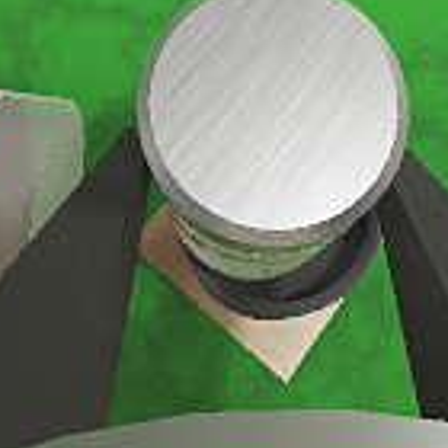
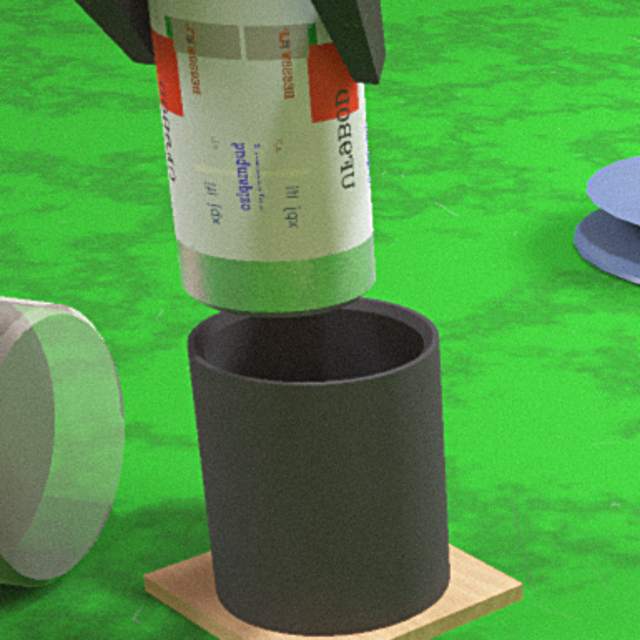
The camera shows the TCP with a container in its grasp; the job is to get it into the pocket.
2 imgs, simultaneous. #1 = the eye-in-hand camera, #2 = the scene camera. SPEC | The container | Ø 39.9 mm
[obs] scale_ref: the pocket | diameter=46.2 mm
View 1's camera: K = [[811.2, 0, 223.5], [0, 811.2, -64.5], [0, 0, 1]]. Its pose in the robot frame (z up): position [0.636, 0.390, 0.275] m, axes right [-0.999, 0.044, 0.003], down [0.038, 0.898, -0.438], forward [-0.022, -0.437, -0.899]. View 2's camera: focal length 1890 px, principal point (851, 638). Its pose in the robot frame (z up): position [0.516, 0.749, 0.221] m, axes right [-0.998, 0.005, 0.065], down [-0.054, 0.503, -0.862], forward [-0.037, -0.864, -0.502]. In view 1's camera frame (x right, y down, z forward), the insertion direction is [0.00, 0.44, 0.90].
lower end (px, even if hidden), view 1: (252, 190)
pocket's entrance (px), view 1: (278, 201)
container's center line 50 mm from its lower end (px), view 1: (262, 148)
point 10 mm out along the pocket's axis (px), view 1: (281, 195)
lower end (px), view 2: (280, 287)
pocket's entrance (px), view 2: (314, 337)
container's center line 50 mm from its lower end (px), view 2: (259, 50)
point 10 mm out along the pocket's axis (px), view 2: (311, 293)
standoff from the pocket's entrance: 10.4 mm
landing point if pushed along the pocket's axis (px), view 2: (284, 333)
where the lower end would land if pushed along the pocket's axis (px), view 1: (251, 196)
